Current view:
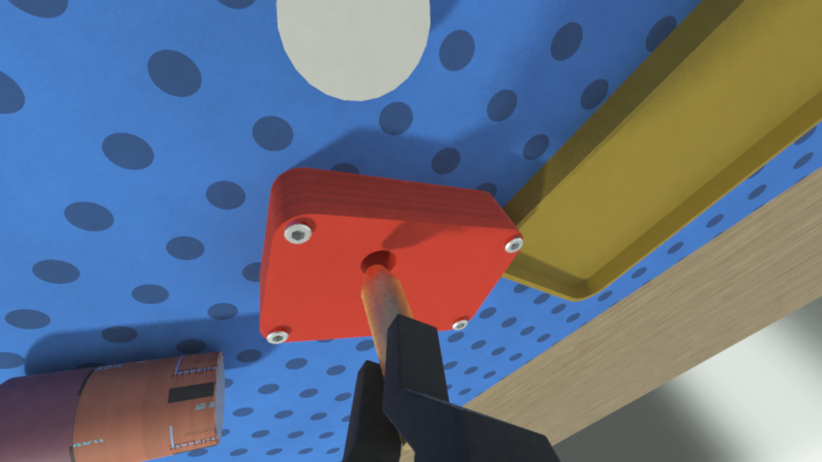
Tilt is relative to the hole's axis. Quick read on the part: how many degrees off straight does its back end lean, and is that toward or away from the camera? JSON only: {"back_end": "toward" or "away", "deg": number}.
{"back_end": "away", "deg": 3}

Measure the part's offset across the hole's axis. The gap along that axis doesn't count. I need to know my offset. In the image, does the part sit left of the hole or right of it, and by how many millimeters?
Left of it, 1.6 mm

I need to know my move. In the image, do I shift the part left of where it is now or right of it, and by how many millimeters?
Right of it, 1.6 mm

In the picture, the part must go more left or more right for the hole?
More right

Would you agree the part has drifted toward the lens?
Yes

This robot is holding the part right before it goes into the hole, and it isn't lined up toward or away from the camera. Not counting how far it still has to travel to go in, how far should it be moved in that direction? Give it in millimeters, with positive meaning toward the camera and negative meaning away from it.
-5.1 mm

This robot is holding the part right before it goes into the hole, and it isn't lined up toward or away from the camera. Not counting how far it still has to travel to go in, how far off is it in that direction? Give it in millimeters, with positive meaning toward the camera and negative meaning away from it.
+5.1 mm
